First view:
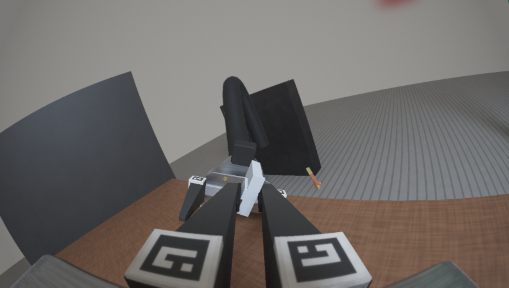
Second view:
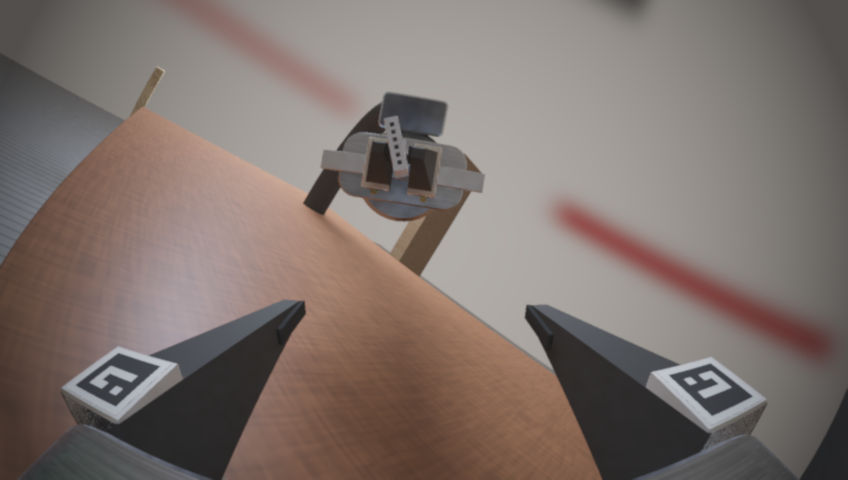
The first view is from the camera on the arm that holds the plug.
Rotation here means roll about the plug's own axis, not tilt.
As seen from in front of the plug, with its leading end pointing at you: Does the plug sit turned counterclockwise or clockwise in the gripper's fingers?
counterclockwise

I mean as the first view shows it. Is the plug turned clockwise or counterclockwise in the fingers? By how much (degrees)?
clockwise, 21°

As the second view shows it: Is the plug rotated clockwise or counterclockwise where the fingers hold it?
counterclockwise

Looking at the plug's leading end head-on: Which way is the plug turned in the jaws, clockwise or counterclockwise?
counterclockwise
